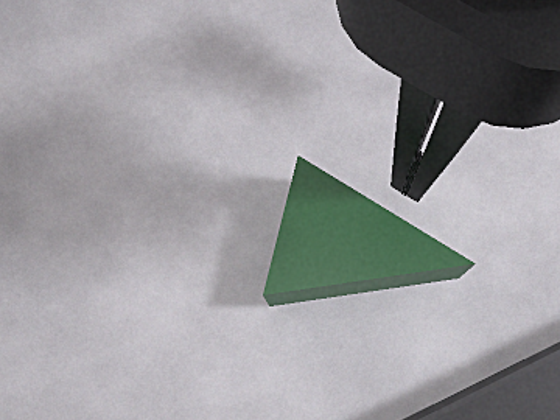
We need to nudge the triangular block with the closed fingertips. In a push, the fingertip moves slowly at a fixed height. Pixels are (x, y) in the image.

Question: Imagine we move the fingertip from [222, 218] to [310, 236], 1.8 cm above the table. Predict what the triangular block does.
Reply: It slides along with almost no turn.
